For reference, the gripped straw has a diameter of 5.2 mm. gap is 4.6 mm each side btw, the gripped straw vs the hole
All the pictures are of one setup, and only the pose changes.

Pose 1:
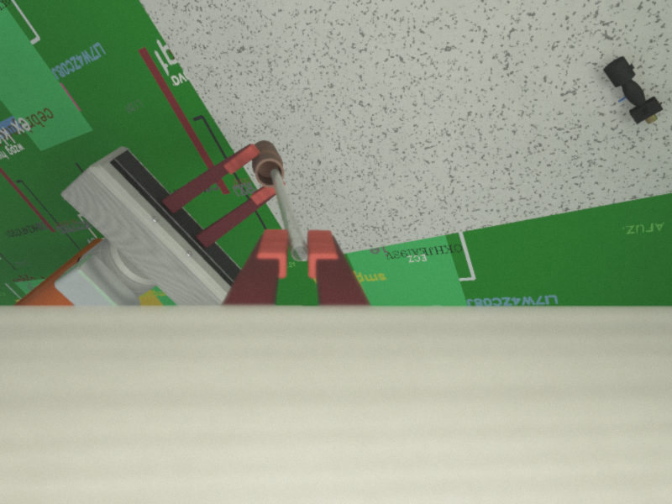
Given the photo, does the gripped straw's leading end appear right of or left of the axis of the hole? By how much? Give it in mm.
Right, 2.9 mm

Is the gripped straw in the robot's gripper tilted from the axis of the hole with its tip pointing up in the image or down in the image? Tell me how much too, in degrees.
Up, 1°

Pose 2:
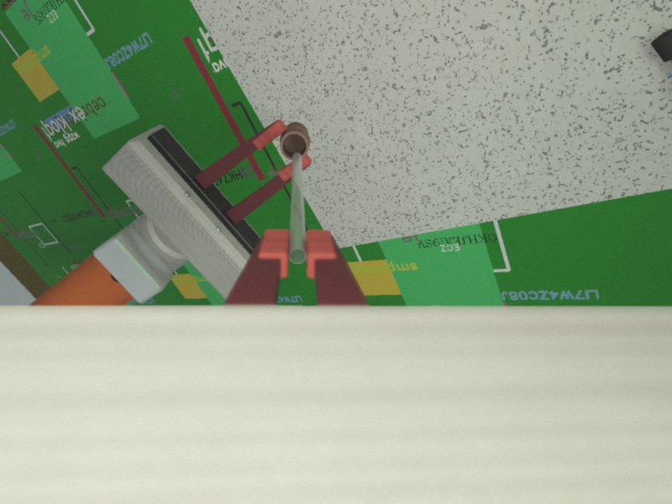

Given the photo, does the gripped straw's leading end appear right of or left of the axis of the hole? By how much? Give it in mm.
Right, 1.5 mm

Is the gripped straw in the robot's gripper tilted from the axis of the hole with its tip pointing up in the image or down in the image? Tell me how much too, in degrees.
Up, 6°

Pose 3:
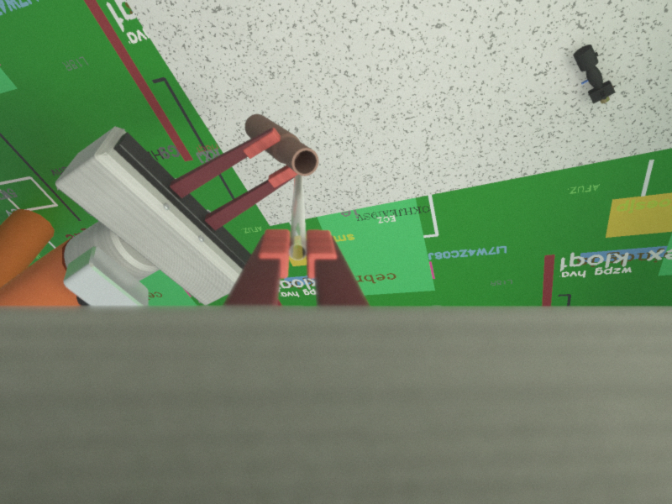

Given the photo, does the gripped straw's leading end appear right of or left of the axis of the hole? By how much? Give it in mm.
Left, 7.6 mm

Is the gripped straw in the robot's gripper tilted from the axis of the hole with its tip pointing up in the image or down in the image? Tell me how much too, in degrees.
Down, 9°

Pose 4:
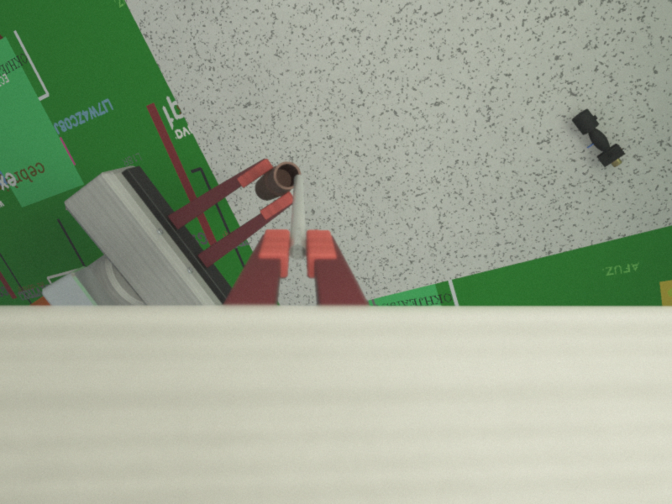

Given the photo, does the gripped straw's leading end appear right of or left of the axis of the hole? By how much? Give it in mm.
Right, 4.2 mm

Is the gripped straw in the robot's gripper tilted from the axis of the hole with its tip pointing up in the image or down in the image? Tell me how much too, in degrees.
Up, 14°

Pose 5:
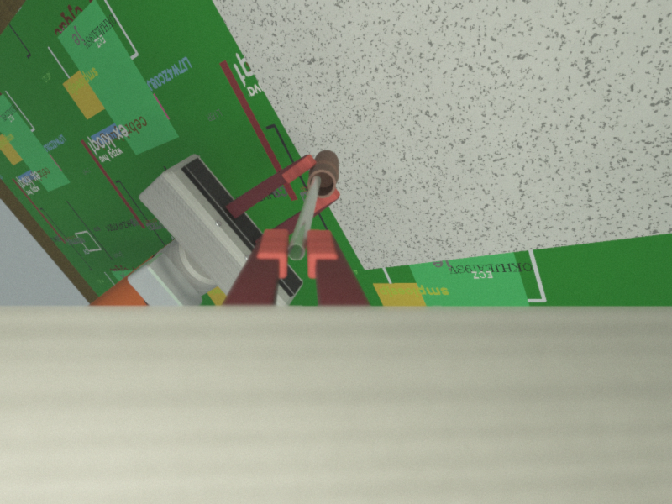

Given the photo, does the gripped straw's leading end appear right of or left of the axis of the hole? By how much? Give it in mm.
Left, 2.9 mm

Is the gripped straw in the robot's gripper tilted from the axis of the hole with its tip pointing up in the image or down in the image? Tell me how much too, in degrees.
0°

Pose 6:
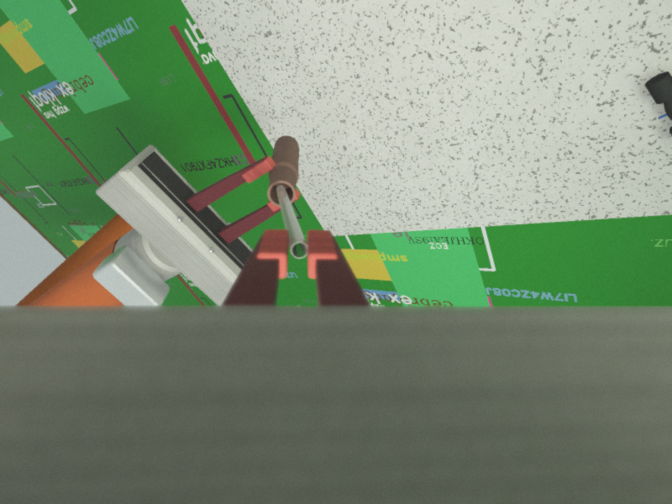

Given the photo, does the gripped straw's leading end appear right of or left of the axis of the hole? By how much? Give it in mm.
Left, 0.8 mm

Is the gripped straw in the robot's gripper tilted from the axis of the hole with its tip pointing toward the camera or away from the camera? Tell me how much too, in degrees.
Away, 12°

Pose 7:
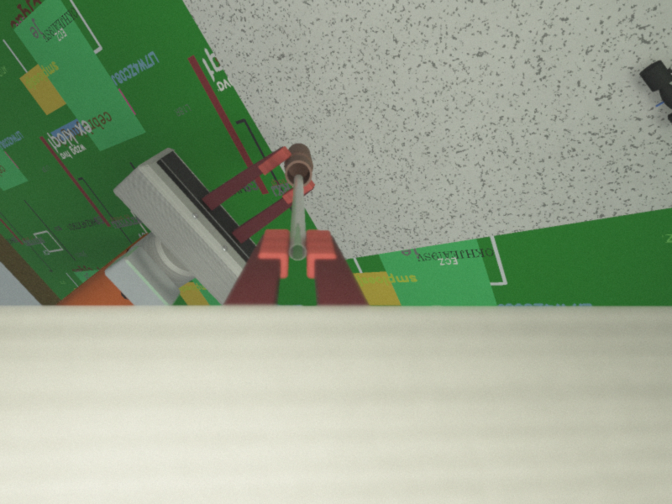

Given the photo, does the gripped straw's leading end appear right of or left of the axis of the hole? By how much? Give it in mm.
0.0 mm

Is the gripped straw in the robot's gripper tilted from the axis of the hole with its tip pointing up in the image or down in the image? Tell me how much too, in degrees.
0°
